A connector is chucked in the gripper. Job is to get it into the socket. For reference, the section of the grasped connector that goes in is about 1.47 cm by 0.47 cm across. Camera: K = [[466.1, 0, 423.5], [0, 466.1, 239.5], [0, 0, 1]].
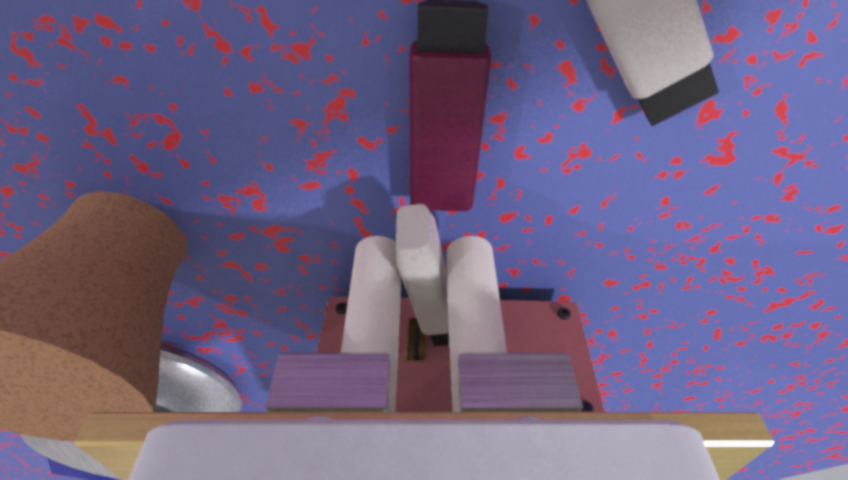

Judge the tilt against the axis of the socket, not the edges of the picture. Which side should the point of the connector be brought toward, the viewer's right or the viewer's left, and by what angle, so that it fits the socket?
The viewer's left, 9°
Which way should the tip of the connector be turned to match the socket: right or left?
Left
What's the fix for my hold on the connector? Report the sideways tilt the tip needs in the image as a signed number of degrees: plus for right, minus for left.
-9°
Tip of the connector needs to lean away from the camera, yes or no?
No
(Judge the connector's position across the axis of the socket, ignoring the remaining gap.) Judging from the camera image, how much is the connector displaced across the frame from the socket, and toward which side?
7.6 mm toward the right
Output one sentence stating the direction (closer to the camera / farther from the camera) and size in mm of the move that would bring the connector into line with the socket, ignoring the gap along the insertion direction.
Move it 4.4 mm closer to the camera.
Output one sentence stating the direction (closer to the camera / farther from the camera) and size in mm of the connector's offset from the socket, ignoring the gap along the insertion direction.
The connector is 4.4 mm farther from the camera.
